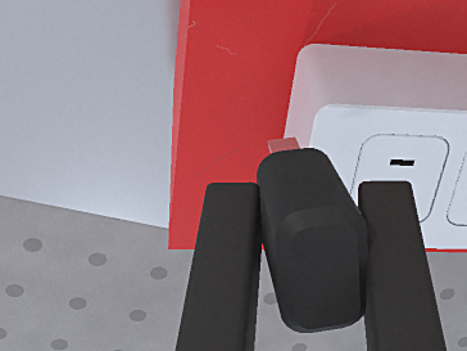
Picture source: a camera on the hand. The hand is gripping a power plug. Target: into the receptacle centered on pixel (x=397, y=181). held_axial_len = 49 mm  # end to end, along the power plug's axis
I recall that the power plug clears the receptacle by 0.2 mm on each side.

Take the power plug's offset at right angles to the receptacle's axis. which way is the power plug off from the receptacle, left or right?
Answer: left
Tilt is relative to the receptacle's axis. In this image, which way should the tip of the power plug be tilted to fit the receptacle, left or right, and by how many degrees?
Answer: Right, 6 degrees
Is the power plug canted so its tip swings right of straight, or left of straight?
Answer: Left
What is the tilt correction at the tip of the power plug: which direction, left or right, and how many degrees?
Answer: Right, 6°
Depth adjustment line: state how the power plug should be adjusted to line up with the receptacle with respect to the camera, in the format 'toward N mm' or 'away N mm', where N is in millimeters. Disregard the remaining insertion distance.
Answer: away 30.5 mm
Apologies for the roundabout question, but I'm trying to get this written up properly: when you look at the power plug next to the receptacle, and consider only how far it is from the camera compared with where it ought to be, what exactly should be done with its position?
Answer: Move it farther from the camera
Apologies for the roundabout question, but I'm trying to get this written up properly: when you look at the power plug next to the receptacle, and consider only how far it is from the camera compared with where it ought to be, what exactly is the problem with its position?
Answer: It's too close to the camera
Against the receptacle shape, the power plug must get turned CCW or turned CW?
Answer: CW
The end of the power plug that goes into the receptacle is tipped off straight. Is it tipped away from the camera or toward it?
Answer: away
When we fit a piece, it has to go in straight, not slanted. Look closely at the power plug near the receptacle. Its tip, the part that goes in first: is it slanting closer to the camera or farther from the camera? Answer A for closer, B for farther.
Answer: B
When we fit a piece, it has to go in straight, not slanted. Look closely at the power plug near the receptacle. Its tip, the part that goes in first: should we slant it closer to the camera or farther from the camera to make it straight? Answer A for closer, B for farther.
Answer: A
